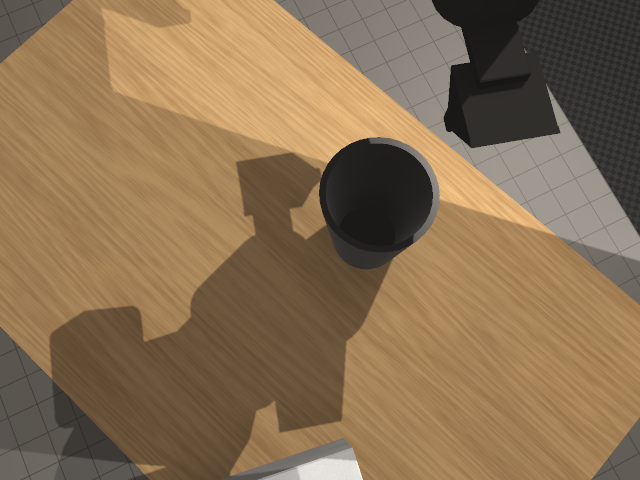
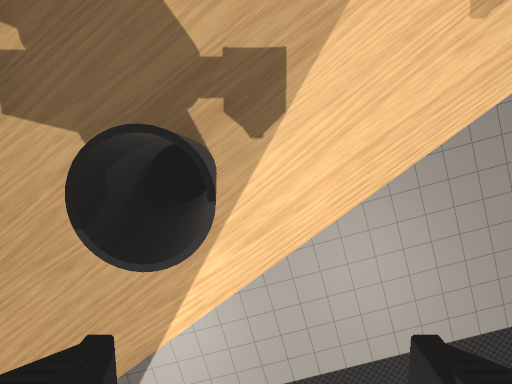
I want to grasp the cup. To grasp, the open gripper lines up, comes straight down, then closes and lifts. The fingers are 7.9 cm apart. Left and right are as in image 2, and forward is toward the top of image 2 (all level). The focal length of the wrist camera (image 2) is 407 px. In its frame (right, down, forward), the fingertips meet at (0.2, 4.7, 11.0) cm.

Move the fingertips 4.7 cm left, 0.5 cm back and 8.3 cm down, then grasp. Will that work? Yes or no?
No

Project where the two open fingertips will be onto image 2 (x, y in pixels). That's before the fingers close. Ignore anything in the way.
(79, 269) and (245, 269)

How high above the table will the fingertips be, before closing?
7.2 cm
